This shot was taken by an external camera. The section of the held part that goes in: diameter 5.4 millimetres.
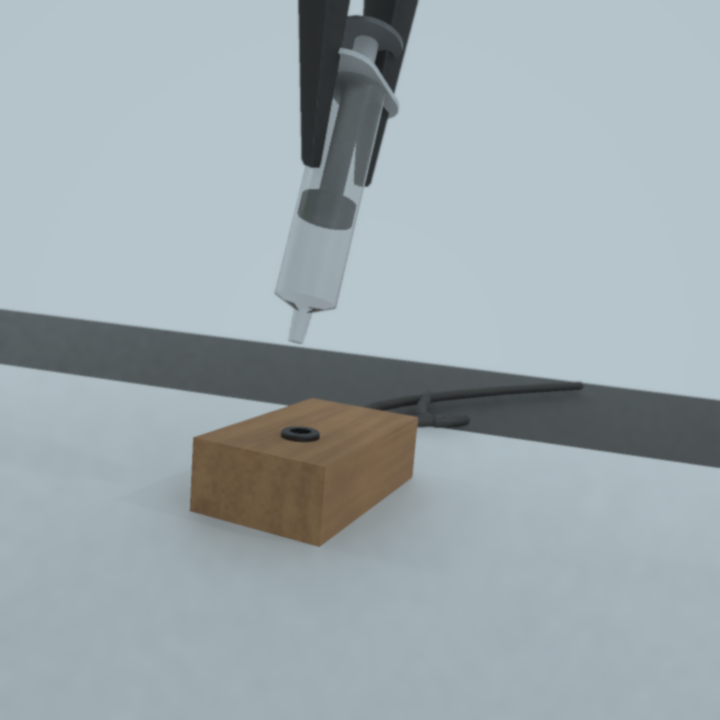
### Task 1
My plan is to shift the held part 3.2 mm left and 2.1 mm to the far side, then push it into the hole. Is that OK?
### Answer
No. That move goes the wrong way. Tilt the held part's top 9° left and 15° to the near side, pivoting on its leading end. Shift the held part 3.2 mm right and 2.1 mm to the far side. Then push it straight in.
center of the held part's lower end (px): (295, 342)
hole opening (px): (300, 431)
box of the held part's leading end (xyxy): [288, 340, 302, 344]
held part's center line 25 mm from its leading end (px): (315, 258)
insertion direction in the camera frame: [-0.08, 0.98, 0.15]
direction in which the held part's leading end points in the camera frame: [-0.22, 0.97, -0.12]
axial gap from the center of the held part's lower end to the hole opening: 26.6 mm
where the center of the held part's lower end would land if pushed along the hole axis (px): (289, 432)
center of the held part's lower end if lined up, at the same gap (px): (306, 341)
